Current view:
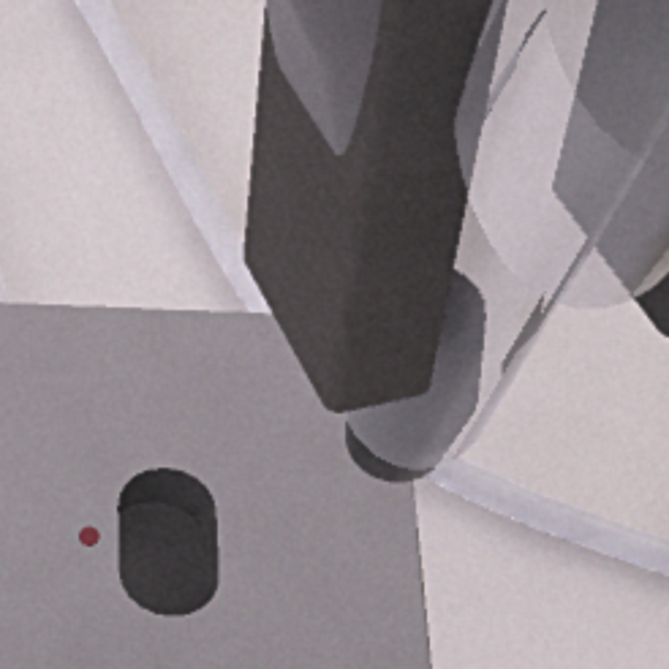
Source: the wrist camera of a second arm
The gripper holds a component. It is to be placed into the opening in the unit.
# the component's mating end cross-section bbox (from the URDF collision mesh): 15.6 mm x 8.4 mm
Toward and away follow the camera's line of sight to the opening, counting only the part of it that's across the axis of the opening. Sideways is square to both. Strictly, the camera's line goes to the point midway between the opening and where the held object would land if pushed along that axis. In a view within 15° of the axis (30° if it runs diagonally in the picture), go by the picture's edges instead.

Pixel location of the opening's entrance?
[168, 540]
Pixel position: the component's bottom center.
[396, 402]
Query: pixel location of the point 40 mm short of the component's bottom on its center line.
[582, 101]
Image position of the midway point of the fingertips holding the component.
[492, 287]
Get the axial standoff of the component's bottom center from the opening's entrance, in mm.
22.1 mm
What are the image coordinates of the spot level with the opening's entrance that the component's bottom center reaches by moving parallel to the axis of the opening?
[328, 543]
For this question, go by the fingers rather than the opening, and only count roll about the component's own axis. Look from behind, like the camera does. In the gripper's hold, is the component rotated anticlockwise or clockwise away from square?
It's rotated clockwise by 23.0 degrees.
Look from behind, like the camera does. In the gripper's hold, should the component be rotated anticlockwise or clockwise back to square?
It should be rotated anticlockwise by 23.0 degrees.
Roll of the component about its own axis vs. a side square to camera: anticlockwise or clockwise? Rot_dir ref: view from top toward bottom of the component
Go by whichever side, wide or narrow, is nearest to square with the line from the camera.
Anticlockwise
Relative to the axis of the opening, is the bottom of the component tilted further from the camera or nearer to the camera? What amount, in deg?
Further, 8.5 deg
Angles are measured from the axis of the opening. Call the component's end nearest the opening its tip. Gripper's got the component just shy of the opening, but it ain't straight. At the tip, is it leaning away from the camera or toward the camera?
Away
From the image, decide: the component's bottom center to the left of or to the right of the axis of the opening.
Right
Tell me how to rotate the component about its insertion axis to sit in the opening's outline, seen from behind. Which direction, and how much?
Counterclockwise, 7.5 degrees
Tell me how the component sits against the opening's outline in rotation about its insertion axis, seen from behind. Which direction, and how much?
Clockwise, 7.5 degrees
